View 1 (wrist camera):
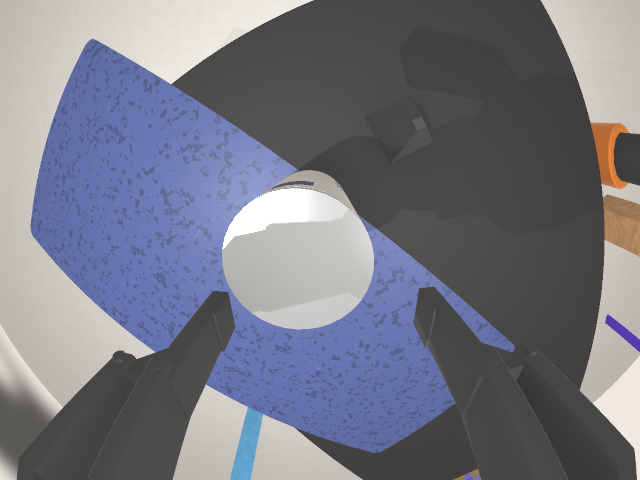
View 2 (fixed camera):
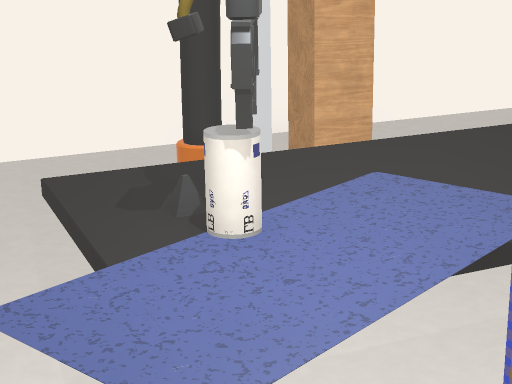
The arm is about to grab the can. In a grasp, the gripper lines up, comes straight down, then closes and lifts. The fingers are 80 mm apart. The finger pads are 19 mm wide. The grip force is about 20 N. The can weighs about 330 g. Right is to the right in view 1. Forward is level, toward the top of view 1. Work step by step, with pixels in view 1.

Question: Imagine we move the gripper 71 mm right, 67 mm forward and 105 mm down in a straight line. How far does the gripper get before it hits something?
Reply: Path of the gripper's tip: [324, 310] to [416, 152]
Height above the table: 130 mm to 25 mm
After 12 mm, a finger hits the can at [250, 306].
Answer: About 12 mm
